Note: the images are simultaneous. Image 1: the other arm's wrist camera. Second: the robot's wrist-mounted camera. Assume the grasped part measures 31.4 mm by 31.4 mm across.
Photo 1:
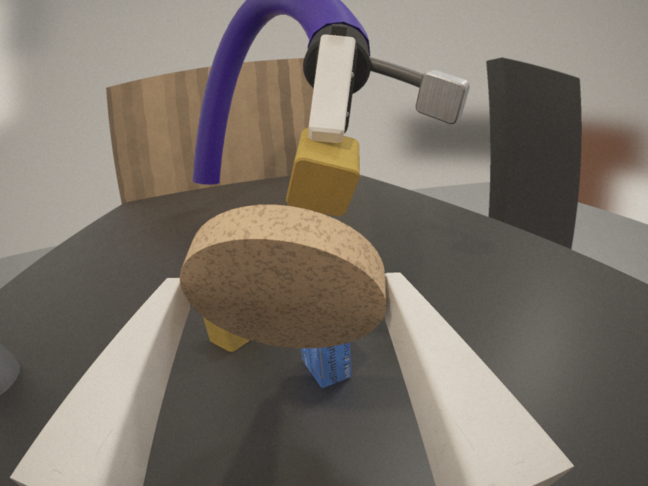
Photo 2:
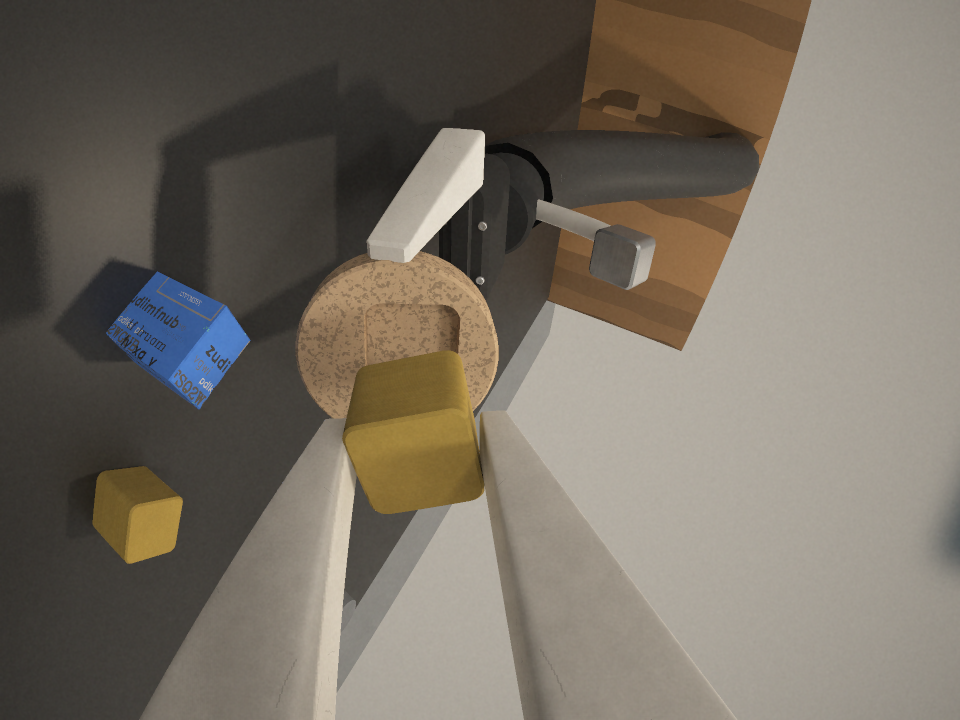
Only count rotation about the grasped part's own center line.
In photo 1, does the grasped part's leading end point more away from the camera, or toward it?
Toward

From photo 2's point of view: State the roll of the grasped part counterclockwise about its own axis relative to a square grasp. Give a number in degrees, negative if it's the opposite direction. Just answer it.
10

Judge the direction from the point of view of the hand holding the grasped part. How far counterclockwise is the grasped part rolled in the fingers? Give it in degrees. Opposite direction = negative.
10
